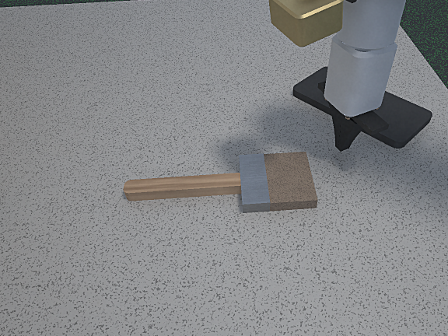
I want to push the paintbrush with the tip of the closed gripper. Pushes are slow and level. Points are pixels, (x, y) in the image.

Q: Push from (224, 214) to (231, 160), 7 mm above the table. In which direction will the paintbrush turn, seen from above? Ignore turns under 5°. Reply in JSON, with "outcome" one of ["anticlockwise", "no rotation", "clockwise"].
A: {"outcome": "clockwise"}
